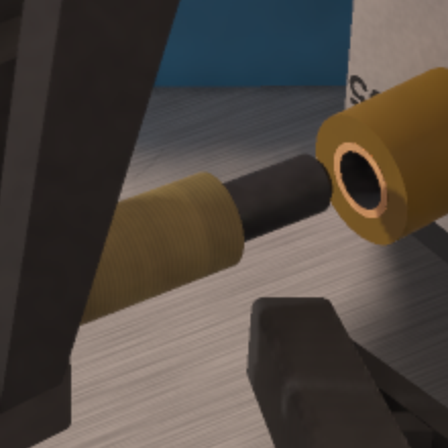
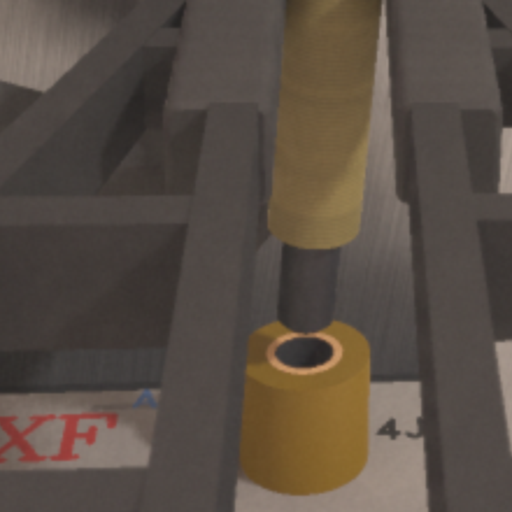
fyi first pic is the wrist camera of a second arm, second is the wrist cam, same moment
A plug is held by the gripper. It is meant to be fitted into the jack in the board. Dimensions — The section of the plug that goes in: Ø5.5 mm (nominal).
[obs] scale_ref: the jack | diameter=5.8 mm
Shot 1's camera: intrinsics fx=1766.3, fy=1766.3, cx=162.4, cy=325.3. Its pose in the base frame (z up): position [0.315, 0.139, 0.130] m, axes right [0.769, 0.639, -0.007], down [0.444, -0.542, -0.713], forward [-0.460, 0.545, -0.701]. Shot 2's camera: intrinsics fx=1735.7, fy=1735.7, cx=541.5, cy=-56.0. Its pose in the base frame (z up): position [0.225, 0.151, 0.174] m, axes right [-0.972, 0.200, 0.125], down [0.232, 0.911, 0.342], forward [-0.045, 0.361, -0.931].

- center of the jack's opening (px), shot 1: (360, 180)
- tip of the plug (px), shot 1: (320, 180)
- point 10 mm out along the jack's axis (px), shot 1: (274, 223)
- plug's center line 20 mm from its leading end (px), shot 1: (127, 252)
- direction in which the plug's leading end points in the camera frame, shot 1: [0.85, -0.34, 0.40]
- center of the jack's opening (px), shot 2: (304, 352)
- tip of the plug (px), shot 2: (304, 322)
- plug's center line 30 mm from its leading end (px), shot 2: (330, 42)
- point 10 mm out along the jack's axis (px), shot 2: (304, 263)
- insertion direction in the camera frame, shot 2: [-0.05, 0.94, 0.34]
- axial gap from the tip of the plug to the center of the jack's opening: 0.5 cm
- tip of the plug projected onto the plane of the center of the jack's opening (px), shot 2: (304, 366)
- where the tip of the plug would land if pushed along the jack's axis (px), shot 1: (362, 159)

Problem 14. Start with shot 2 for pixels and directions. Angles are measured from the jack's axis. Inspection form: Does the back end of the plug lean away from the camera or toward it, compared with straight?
The back end leans 2.5° toward the camera.

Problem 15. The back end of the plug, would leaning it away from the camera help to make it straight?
Yes

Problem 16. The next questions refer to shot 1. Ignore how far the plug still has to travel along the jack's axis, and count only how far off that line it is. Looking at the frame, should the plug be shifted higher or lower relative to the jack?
Lower

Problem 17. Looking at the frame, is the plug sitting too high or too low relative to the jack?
Too high
